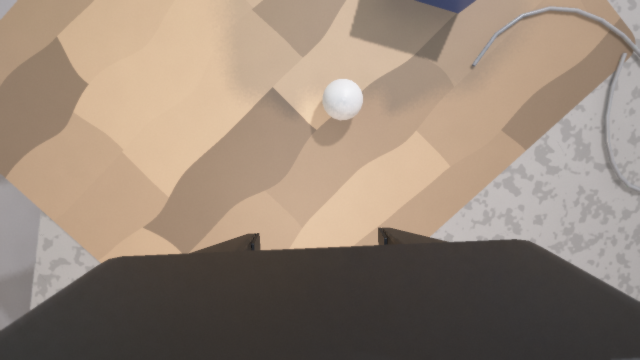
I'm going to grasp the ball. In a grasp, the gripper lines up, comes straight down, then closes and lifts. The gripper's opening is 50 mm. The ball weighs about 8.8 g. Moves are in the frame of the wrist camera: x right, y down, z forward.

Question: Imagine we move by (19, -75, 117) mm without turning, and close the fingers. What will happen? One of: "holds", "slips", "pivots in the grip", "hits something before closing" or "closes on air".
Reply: slips

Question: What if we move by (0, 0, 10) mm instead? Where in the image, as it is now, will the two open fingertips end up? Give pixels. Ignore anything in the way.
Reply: (263, 241) and (374, 236)

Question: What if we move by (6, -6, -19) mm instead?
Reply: (268, 237) and (402, 231)
